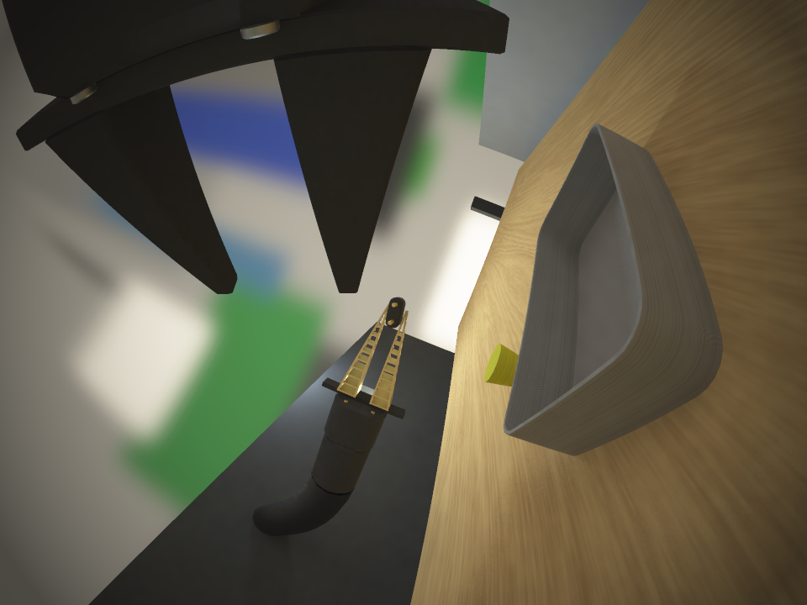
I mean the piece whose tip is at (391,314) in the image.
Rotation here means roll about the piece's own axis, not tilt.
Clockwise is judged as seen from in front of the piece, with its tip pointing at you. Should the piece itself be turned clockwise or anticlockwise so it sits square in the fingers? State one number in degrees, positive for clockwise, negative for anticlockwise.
9
